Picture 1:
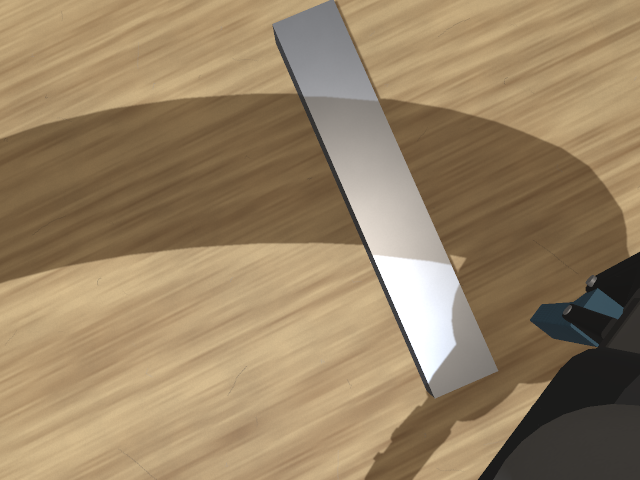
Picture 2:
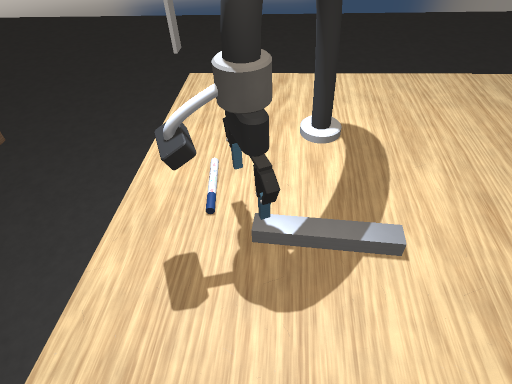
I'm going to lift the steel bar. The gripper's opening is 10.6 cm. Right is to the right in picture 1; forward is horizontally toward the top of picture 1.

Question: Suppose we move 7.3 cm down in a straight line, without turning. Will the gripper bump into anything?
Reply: No
